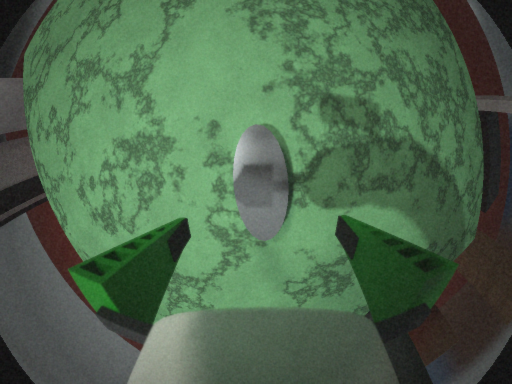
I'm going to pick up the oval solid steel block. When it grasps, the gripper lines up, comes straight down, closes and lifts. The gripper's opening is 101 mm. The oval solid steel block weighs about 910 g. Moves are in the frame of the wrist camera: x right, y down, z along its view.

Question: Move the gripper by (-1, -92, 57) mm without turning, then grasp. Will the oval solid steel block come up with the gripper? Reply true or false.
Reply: false

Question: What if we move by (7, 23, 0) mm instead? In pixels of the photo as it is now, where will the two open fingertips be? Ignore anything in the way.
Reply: (201, 259) and (342, 256)

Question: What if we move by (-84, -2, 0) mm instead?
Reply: (105, 218) and (212, 223)
